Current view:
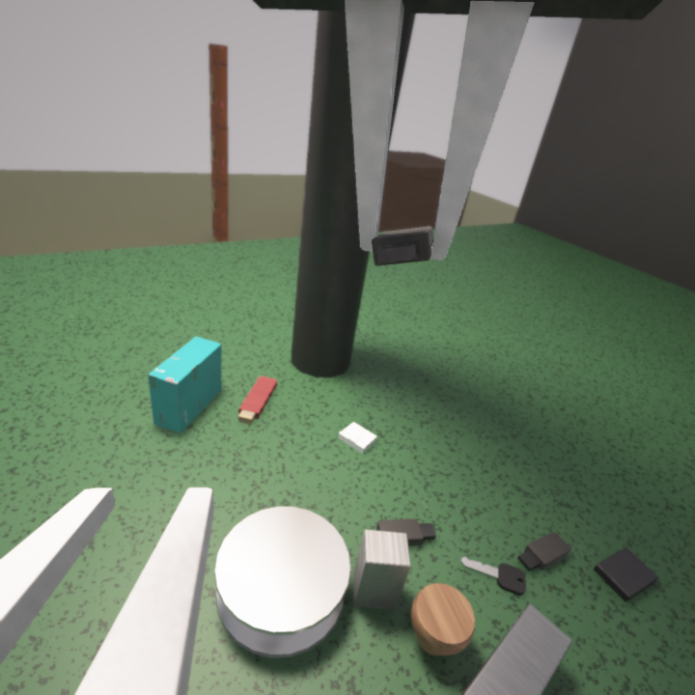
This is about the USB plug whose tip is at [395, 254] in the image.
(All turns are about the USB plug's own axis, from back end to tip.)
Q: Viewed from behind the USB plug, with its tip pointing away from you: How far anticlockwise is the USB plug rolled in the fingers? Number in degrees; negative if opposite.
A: -13

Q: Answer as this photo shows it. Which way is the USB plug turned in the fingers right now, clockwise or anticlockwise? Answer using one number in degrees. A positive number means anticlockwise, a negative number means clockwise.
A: 13

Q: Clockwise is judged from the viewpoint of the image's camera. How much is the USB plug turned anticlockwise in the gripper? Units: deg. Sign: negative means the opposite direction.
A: 13

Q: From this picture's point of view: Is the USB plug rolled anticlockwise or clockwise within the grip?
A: Anticlockwise
